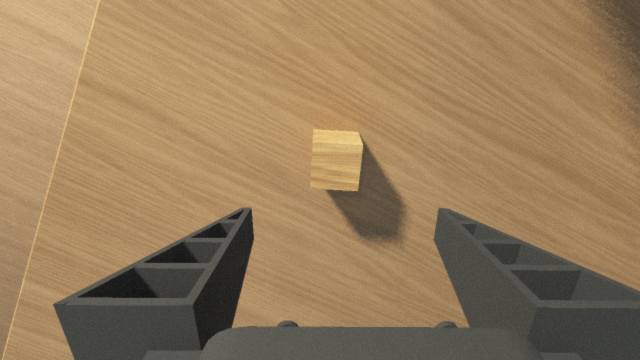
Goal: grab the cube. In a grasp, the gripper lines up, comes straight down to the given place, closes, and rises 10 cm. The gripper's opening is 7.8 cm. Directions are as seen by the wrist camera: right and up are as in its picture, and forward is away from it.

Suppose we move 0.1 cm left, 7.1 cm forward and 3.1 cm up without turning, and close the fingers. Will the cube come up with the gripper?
Yes

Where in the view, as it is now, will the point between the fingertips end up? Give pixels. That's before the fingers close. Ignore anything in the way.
(334, 160)

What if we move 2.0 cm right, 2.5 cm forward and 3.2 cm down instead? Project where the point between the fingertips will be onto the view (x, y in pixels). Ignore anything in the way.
(380, 281)

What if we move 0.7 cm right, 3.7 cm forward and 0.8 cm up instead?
(353, 200)

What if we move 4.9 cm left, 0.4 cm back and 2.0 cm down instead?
(227, 273)

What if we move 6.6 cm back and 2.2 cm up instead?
(364, 165)
